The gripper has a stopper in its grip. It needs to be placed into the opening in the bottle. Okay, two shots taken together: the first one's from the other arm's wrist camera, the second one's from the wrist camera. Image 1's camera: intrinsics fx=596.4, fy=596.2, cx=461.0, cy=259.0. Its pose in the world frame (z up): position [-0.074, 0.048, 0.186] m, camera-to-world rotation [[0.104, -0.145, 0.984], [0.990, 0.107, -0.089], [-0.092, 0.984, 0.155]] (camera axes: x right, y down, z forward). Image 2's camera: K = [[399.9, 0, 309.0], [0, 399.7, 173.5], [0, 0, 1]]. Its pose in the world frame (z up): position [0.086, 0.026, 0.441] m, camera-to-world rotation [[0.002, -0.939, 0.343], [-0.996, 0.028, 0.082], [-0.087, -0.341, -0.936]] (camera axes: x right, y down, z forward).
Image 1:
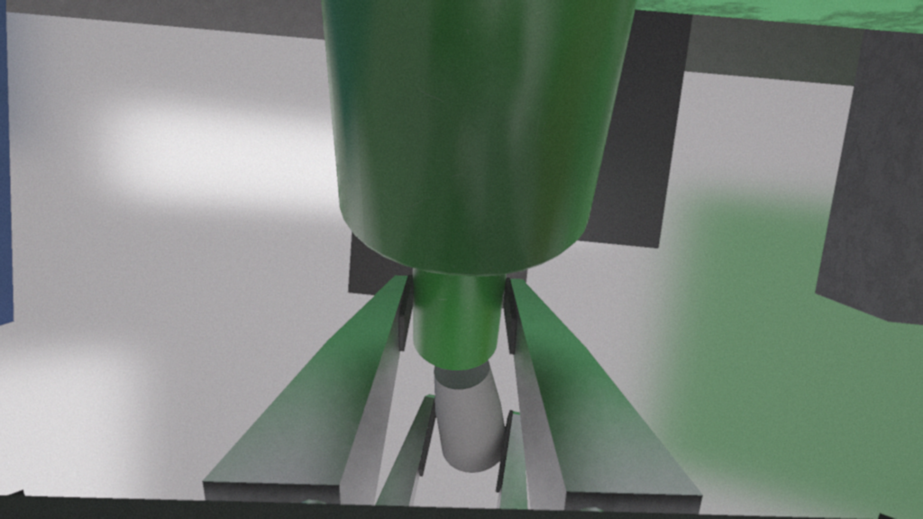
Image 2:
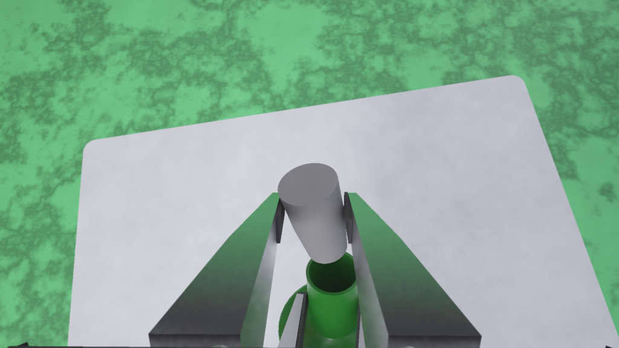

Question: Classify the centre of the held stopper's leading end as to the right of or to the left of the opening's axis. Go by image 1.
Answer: Right

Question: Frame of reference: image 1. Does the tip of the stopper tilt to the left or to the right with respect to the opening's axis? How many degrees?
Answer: Left, 9.7°

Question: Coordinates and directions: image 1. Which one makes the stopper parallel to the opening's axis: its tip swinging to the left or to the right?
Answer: Right

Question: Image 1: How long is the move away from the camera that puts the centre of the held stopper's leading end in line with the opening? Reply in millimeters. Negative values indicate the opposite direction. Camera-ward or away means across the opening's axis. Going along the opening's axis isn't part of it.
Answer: -2

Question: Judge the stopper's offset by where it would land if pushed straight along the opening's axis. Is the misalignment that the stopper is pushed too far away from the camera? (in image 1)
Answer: Yes

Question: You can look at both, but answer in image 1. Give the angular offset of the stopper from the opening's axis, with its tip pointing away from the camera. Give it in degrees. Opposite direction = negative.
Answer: 1.0
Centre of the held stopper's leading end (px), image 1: x=461, y=367
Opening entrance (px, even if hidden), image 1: x=455, y=338
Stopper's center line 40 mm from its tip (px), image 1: x=474, y=441
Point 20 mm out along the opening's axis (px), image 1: x=452, y=380
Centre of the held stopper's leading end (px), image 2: x=327, y=246
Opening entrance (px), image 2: x=333, y=271
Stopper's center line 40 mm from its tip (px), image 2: x=308, y=185
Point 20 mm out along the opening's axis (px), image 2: x=332, y=245
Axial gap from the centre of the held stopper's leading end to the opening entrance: 16 mm
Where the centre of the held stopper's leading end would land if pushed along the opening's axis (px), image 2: x=327, y=267
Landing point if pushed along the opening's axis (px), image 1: x=464, y=334

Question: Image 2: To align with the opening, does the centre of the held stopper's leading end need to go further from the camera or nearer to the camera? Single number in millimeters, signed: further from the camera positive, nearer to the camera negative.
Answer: -2

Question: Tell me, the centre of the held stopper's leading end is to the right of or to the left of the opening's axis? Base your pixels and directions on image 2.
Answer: Left

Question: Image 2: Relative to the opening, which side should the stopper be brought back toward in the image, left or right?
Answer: Right
